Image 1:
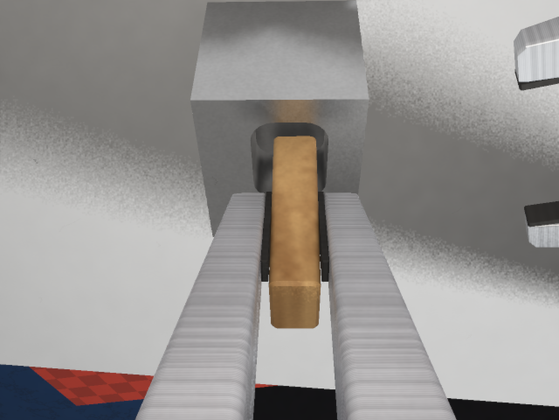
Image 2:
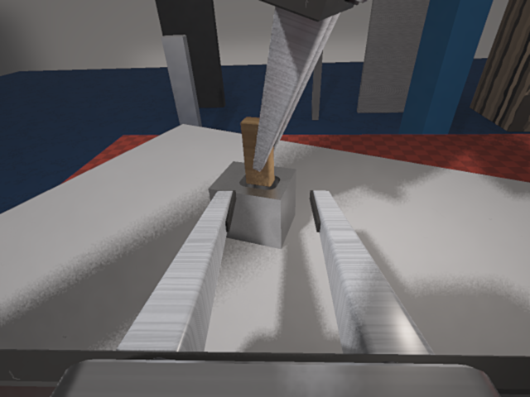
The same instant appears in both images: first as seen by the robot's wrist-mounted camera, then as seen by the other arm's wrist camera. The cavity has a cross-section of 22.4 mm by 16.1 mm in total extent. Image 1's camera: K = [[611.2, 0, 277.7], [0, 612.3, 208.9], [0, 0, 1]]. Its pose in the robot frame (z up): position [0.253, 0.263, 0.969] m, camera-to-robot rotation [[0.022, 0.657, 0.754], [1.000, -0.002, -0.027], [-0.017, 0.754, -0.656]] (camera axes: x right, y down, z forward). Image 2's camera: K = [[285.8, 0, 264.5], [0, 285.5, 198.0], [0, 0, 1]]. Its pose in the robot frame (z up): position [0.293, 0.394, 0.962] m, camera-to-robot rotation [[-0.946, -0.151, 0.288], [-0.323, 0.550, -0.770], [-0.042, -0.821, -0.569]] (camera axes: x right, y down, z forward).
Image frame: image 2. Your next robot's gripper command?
It's lined up and straight, so slide it straight in.
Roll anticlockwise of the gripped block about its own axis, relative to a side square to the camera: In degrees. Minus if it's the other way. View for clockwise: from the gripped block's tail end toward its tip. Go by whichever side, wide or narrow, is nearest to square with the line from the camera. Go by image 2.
-21
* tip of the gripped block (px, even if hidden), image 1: [294, 160]
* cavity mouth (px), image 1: [289, 162]
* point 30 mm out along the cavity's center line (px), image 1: [288, 279]
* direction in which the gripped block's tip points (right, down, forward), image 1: [0.02, -0.76, 0.65]
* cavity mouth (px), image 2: [259, 181]
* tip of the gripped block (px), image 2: [260, 181]
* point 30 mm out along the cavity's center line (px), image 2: [256, 131]
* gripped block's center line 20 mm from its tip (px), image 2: [258, 150]
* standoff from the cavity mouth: 0.2 mm
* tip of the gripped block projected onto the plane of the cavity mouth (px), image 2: [260, 182]
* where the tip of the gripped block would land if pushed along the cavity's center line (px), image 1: [294, 160]
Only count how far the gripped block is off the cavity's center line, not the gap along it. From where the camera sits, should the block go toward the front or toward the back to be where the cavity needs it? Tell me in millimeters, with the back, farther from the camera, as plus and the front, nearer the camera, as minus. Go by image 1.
+0.7 mm
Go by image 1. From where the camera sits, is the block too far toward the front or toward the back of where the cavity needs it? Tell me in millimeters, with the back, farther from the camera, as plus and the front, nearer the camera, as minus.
-0.7 mm
